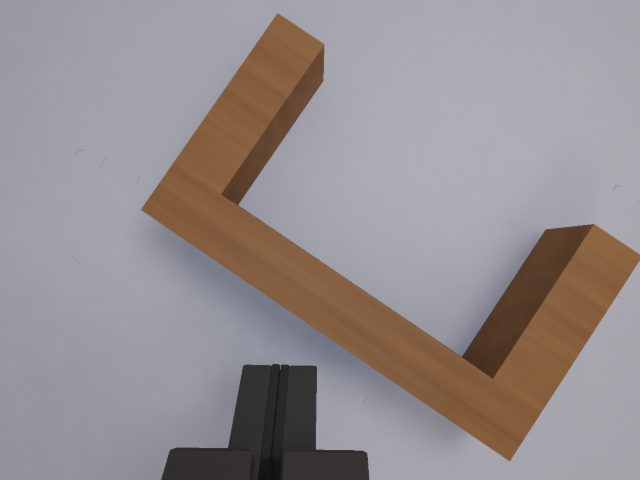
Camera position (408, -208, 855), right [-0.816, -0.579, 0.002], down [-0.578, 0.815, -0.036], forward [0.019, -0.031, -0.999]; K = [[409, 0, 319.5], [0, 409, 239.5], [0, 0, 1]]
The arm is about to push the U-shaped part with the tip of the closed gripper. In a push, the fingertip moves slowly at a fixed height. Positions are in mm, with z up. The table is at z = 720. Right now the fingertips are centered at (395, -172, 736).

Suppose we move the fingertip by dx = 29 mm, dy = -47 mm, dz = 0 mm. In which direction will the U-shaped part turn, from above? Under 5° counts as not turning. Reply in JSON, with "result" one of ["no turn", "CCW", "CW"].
{"result": "CW"}
